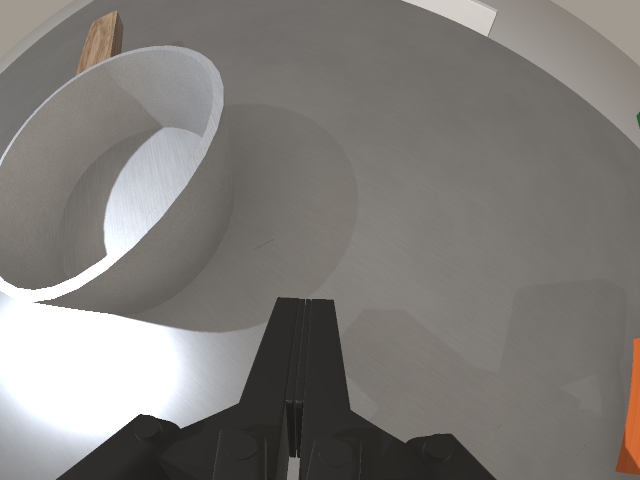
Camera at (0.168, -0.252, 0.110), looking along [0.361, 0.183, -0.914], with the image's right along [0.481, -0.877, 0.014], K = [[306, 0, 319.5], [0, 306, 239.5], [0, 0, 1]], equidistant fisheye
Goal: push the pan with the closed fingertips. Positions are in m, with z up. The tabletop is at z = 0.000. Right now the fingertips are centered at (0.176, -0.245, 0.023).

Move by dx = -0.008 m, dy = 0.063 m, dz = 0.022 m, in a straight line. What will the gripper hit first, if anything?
The pan

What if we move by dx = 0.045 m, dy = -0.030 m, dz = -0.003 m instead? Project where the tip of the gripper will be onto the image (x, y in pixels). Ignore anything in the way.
(448, 250)

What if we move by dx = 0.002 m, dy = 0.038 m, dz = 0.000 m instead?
(203, 260)

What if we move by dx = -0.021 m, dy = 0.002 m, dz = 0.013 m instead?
(254, 392)

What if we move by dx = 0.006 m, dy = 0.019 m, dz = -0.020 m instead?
(269, 296)
